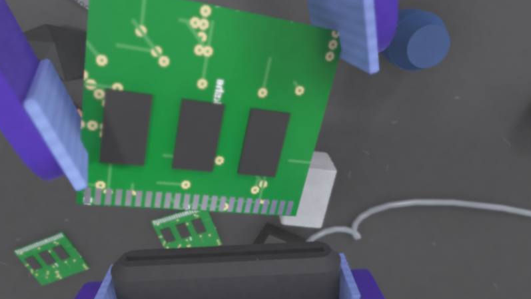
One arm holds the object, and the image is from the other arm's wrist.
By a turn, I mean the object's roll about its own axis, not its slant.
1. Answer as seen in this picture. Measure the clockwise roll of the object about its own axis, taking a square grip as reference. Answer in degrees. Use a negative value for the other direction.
2.7

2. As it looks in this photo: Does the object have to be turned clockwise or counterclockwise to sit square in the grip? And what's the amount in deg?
Counterclockwise, 2.7 deg

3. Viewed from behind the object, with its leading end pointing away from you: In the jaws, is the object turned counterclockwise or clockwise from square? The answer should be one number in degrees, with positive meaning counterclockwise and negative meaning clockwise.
-2.7

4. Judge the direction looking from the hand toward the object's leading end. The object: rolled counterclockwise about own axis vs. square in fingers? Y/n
No
